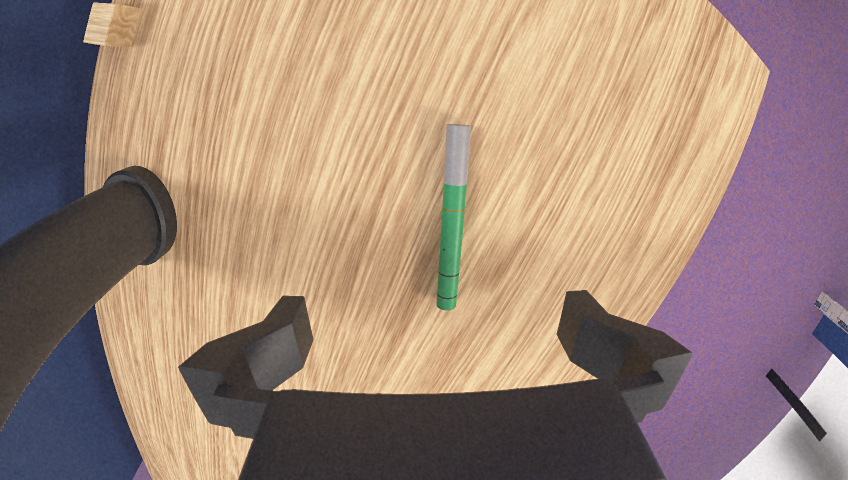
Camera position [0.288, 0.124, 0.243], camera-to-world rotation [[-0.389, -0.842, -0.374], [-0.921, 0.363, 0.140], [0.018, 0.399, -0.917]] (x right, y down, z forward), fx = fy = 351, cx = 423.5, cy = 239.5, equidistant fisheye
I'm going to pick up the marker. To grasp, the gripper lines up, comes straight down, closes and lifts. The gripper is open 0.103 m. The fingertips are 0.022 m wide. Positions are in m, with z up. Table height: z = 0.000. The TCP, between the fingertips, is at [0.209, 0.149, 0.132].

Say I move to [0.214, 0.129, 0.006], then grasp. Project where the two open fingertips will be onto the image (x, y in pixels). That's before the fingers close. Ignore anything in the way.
[378, 197] and [521, 196]

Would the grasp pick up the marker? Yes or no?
Yes

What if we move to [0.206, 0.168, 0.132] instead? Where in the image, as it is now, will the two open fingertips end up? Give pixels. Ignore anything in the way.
[277, 336] and [520, 335]

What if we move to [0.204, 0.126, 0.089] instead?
[375, 262] and [574, 258]
